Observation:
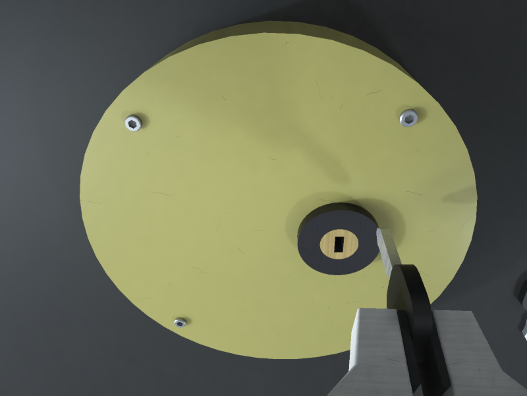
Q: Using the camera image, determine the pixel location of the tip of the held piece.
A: (381, 230)

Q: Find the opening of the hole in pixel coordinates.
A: (339, 244)

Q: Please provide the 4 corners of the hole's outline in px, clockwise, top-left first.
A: (335, 236), (344, 236), (342, 252), (334, 252)

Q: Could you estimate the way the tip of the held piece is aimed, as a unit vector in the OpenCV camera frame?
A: [0.05, -0.58, 0.81]

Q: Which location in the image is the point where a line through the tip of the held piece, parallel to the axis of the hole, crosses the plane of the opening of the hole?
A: (377, 217)

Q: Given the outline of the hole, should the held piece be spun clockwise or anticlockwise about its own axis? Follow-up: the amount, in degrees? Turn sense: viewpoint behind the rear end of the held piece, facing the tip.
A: 0 degrees

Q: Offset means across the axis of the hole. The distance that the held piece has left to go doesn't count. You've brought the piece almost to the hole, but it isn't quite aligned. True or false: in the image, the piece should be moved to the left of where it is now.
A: True

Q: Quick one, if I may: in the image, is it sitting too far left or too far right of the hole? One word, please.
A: right

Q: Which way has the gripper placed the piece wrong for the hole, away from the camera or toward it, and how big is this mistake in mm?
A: Toward the camera, 7 mm.

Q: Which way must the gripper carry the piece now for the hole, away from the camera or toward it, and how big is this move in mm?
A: Away from the camera, 7 mm.

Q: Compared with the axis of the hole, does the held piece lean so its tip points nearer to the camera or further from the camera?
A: nearer

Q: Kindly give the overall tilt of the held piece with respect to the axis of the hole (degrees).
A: 4
